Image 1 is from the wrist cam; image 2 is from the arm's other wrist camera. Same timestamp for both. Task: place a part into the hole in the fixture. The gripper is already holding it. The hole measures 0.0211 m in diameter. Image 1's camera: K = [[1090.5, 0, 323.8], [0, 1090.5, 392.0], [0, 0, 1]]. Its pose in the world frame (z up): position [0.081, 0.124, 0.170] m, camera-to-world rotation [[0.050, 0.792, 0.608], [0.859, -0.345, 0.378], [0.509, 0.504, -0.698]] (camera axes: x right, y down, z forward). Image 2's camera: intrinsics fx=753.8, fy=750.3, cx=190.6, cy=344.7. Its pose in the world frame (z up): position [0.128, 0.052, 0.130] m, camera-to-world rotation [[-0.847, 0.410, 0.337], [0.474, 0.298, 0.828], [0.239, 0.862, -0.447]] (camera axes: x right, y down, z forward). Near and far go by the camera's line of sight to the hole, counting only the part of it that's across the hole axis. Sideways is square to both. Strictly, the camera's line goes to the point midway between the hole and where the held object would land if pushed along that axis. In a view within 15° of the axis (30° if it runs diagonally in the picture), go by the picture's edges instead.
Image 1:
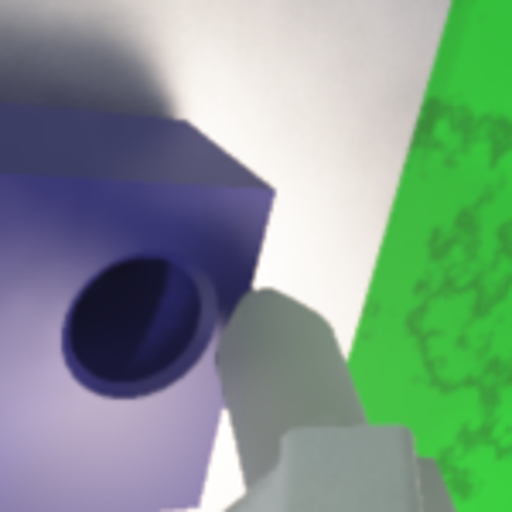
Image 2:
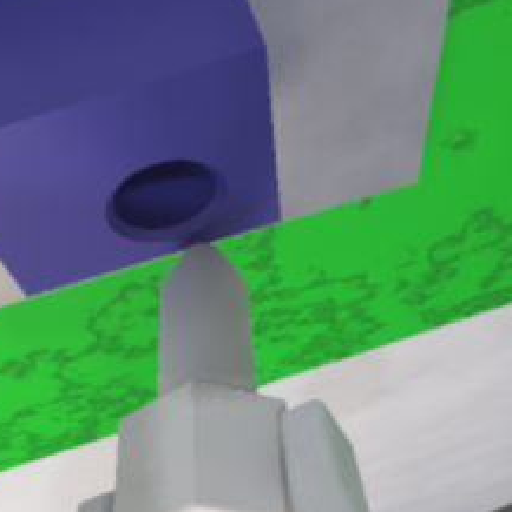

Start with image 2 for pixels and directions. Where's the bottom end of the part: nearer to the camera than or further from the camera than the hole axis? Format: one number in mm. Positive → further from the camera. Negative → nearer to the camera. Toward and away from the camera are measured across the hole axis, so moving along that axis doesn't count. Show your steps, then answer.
Image 2: leading end at (202, 257), hole at (167, 204)
Image 1: leading end at (263, 309), hole at (142, 327)
Let g be the gap along the axis, d the offset away from image 2's camera, and s the offset to the right in image 2
s ≈ 4.0 mm
In image 2 it looks 13.2 mm out along the axis: 0.8 g + 0.61 d - 0.01 s = 13.2
In image 1 it looks 16.2 mm across the axis (right is positive): 0.71 d + 0.7 s = 16.2
Solving: g = 2.2 mm, d = 18.9 mm
Answer: 18.9

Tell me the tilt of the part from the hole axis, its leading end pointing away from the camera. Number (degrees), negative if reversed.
16

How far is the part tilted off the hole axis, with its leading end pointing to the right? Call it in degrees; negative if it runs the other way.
10

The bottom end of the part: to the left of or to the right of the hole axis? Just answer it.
right
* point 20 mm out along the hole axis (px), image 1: (200, 395)
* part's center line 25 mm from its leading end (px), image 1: (295, 415)
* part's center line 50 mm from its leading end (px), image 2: (209, 449)
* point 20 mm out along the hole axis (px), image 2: (191, 287)
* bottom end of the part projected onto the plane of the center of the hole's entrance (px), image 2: (200, 248)
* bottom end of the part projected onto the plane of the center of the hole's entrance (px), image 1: (257, 302)

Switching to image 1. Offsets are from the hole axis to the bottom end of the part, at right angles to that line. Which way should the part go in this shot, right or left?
It should go left.

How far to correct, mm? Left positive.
15.3 mm
